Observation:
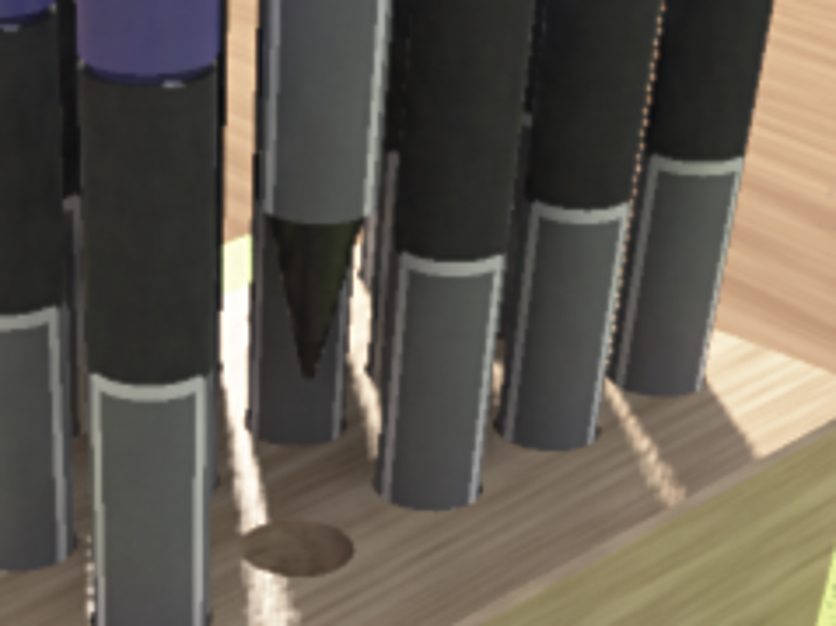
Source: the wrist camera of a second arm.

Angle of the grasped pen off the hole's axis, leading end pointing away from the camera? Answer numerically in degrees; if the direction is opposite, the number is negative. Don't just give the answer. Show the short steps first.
Leading end at [308, 376]
30 mm back along its center line: [325, 54]
If it were straight, that would be at [324, 54]
The difference has a component of 0.1 px toward the camera
At about 3.56 px/mm, that's 0.1 / 3.56 = 0.0 mm
Its top leans asin(0.0 / 30) = 0° that way
Answer: 0

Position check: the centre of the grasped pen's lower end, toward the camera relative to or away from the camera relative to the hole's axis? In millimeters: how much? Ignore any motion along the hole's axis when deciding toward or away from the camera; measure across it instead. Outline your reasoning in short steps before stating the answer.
Leading end at [308, 376], hole at [296, 547]
Gap along the axis ≈ 15.1 mm
Pushed straight in, it lands at [301, 515]
Its miss has a component of 32.0 px away from the camera
Scale that way ≈ 4.88 px/mm
Offset = 32.0 / 4.88 = 6.6 mm
Answer: away, 6.6 mm
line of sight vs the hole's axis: 61°
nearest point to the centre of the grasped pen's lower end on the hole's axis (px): [303, 406]
